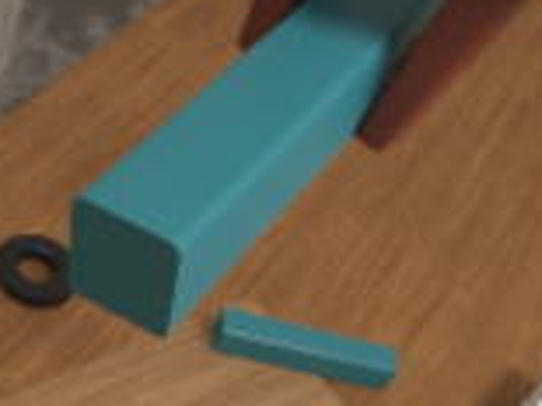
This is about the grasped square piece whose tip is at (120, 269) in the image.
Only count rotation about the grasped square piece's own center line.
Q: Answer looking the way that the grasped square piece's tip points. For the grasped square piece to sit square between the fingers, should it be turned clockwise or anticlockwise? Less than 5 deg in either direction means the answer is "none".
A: Anticlockwise

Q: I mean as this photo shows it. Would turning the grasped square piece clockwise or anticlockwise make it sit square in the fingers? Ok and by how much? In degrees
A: 12 deg clockwise

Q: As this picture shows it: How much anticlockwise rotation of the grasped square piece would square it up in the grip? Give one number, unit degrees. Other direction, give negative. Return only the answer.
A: -12
